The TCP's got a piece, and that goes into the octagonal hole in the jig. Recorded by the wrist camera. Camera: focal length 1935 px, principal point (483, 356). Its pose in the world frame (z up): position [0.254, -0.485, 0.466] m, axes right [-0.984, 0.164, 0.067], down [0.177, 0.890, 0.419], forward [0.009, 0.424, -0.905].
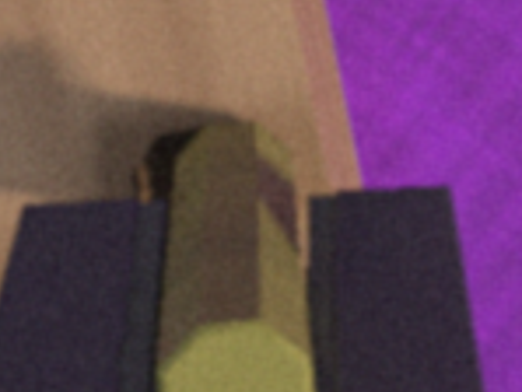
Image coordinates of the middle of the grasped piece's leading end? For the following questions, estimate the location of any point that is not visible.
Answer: (236, 175)
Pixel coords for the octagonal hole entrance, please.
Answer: (199, 190)
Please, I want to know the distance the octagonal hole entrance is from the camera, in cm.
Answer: 17.7 cm
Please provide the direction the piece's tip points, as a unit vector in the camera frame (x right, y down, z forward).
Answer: [-0.12, -0.40, 0.91]
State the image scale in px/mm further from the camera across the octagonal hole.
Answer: 10.4
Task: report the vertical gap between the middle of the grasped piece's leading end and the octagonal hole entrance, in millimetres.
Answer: 1.4 mm
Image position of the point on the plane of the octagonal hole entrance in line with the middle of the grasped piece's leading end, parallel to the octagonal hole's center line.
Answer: (237, 170)
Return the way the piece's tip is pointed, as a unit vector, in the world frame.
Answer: [0.05, 0.01, -1.00]
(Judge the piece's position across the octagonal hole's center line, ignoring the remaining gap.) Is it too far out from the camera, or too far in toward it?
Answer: Too far in toward the camera, 2.5 mm.
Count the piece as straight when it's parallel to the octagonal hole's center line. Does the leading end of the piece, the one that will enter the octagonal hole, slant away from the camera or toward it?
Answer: away
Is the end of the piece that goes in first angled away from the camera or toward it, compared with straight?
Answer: away
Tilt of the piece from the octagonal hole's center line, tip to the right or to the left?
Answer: Left
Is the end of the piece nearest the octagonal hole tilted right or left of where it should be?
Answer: left
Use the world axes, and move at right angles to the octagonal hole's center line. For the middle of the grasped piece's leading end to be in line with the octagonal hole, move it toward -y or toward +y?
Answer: +y
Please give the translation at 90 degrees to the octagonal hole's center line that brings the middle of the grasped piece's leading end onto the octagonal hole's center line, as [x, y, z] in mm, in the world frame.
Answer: [3.7, 1.2, 0.0]
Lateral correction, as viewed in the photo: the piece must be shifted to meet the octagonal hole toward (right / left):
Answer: Left
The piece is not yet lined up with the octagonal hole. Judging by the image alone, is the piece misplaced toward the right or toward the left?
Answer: Toward the right
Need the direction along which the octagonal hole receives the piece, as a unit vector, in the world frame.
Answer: [0.00, 0.00, -1.00]
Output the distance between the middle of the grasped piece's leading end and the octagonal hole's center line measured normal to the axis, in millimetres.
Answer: 3.9 mm
